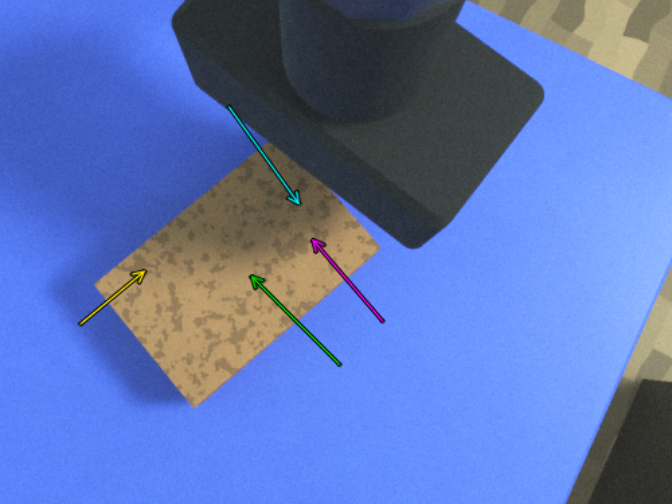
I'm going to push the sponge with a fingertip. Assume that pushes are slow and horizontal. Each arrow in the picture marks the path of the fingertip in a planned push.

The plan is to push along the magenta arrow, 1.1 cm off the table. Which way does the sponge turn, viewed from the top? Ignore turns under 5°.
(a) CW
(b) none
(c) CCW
c
